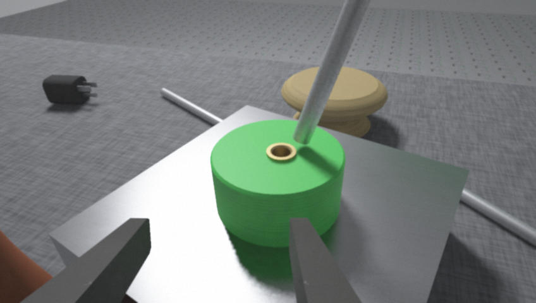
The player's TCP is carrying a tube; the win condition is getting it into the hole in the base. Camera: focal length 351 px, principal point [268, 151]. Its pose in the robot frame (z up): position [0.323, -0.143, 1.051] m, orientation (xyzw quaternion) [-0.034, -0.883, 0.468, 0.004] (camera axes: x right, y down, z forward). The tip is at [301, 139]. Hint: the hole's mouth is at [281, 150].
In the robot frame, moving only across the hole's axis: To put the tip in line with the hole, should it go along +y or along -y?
+y
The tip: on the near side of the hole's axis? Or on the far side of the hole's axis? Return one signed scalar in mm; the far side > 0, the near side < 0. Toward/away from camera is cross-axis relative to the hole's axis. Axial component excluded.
7
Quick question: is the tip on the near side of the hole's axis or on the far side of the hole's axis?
far side
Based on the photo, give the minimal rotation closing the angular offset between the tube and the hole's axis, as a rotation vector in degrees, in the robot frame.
[1, 18, 0]
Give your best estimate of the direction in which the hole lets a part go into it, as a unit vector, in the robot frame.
[0.00, 0.00, -1.00]
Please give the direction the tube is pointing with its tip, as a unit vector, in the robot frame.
[0.30, -0.02, -0.95]
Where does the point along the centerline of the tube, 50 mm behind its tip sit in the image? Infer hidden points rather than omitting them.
[338, 48]
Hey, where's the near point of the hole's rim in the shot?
[280, 156]
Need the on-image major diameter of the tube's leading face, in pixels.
18 px
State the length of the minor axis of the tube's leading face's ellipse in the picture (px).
9 px
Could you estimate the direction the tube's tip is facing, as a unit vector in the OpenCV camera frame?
[-0.28, 0.79, 0.54]
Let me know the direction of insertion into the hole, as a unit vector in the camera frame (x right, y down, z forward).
[0.02, 0.83, 0.56]
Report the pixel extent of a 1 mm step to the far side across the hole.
1.1
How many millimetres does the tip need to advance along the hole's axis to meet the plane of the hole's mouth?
3 mm
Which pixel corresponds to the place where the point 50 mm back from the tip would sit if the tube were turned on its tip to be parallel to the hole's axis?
[304, 43]
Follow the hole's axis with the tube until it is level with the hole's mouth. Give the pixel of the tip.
[300, 143]
